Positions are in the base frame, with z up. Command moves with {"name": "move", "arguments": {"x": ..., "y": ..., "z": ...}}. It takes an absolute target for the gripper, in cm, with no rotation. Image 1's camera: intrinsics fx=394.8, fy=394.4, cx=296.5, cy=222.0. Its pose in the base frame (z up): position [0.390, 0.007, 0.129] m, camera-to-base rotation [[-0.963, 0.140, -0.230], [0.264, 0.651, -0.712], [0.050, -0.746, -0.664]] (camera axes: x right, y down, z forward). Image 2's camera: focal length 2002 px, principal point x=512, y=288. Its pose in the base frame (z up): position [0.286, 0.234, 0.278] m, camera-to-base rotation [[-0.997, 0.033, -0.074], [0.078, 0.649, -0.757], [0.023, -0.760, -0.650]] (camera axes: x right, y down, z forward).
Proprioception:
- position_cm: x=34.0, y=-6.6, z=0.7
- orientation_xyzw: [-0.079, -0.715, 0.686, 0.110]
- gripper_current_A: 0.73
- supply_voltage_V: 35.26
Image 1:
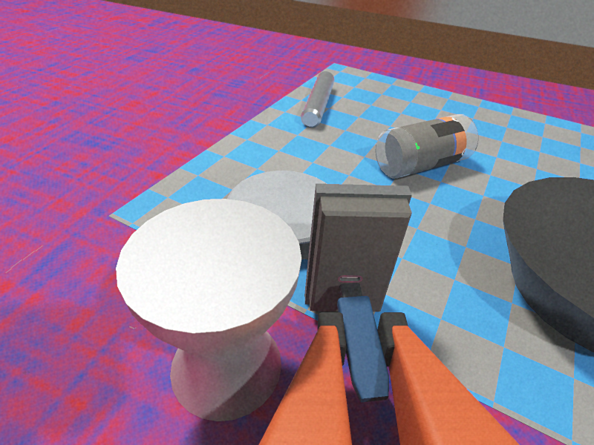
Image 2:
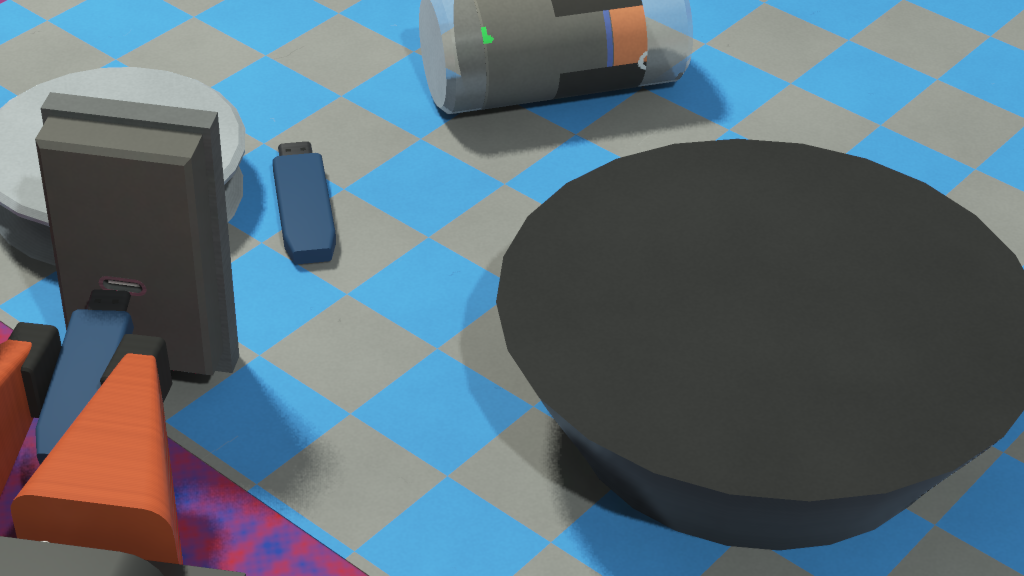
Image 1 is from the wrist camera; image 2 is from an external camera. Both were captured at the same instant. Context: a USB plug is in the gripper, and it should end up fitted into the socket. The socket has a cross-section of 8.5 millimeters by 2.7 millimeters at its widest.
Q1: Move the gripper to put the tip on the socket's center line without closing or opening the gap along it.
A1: {"name": "move", "arguments": {"x": 33.9, "y": -6.6, "z": 0.6}}

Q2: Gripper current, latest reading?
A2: 0.73 A
